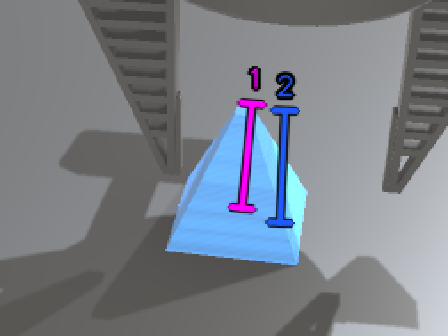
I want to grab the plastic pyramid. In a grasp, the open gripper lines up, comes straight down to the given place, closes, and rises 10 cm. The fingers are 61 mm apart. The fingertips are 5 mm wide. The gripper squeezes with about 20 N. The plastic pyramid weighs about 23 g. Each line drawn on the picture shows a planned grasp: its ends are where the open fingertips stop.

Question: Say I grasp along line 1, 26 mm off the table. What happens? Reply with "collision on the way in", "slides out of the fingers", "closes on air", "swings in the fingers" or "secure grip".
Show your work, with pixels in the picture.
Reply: Open fingertips: (242, 208) and (252, 103)
Way in: clear.
The fingers overlap it by 14 mm from their tips.
Width at the pads: 16 mm
Once gripped, the pads press on it about 25° from head-on.
Weight: about 23 g
Center of mass: (240, 190), 2 mm horizontally from the middle of where it's gripped
The pads can hold that.
Answer: secure grip
